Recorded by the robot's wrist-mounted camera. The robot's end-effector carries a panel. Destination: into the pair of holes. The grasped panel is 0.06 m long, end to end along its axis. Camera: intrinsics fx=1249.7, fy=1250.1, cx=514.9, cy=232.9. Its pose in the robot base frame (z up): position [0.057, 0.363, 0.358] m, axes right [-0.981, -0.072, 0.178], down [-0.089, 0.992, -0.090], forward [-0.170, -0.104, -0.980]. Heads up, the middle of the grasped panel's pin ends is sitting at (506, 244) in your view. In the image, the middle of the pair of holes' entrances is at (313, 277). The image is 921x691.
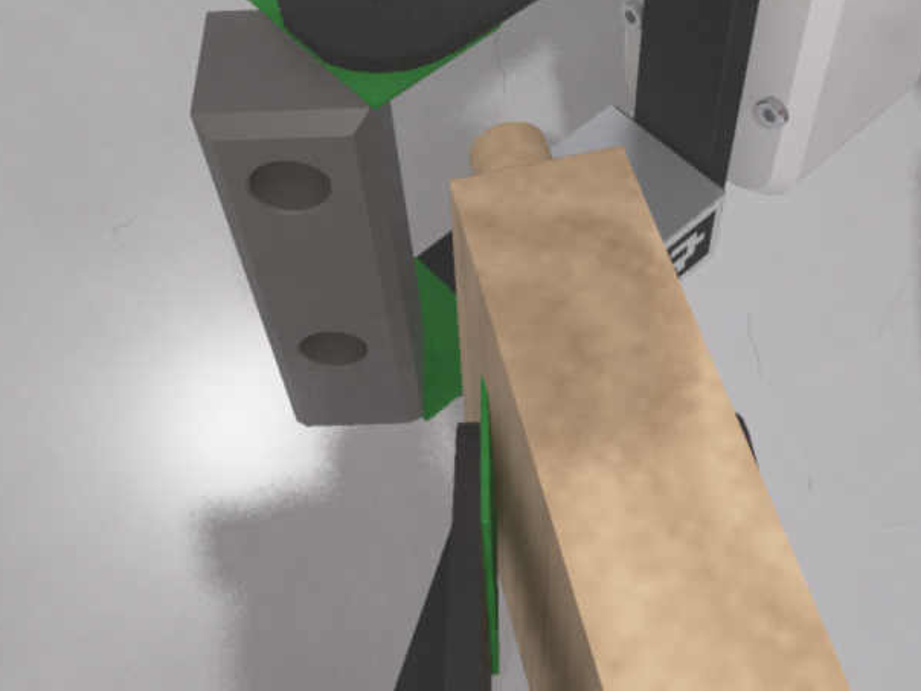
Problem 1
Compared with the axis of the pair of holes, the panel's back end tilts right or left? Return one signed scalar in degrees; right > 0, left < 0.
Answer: +13.1

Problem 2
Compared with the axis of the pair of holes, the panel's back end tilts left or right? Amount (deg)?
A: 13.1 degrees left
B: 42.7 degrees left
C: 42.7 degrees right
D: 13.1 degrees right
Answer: D

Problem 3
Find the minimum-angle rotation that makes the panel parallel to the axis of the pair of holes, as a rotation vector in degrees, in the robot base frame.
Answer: [-3, 7, -11]

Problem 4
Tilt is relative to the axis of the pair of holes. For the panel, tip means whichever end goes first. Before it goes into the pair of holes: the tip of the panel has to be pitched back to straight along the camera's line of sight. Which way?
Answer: Toward the lens

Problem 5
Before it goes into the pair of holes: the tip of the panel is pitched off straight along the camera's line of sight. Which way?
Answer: Away from the lens

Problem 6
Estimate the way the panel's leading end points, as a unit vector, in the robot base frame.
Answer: [0.22, -0.81, -0.55]

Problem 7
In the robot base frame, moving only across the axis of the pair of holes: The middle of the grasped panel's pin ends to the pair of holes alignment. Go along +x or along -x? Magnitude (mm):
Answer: 20 mm +x

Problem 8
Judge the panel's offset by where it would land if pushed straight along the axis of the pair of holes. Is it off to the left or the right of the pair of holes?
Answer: right

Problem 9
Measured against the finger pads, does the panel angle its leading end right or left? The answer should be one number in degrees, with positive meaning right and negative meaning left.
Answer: -13.3

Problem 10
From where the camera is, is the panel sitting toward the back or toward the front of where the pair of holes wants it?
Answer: front

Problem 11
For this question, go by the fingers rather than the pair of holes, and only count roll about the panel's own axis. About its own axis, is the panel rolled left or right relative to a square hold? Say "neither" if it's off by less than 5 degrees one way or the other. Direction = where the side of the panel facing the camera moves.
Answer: neither
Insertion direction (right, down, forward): [-0.03, -0.81, 0.59]
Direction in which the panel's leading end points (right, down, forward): [-0.26, -0.77, 0.58]
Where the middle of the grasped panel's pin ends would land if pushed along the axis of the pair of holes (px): (506, 235)
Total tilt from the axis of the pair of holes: 13.3 degrees
